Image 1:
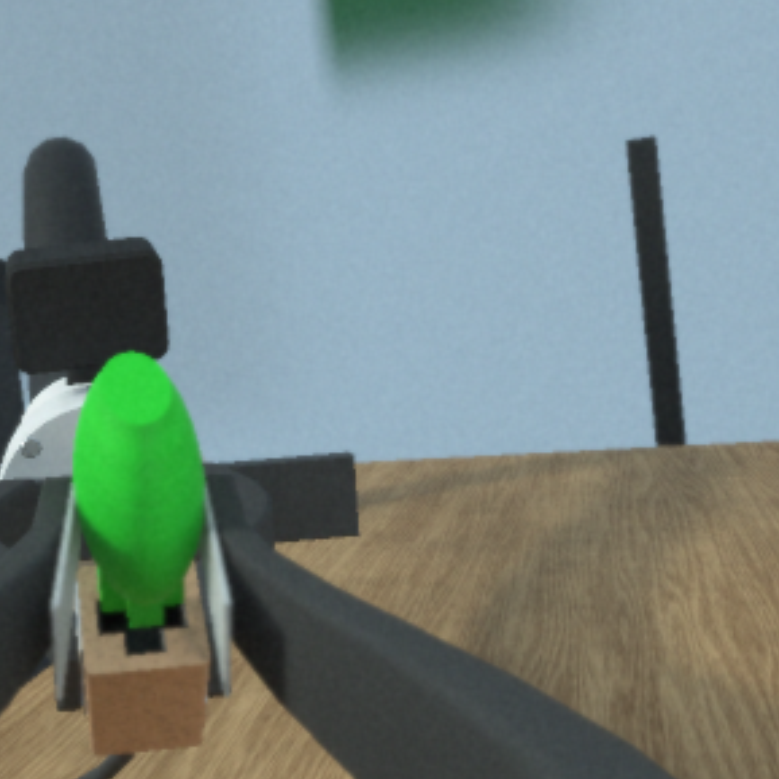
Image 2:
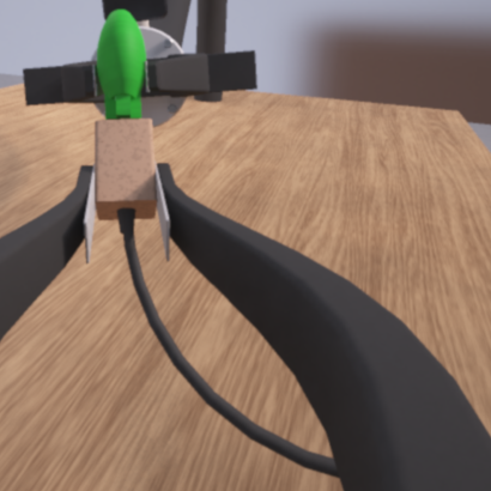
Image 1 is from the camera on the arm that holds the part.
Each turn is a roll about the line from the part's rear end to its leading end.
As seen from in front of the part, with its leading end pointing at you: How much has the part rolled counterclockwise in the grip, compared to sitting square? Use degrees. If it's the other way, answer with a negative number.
-6.6
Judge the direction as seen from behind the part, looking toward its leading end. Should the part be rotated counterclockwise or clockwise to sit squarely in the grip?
Clockwise
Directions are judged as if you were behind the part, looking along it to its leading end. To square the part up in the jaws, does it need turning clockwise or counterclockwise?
Clockwise
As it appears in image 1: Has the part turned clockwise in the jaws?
No
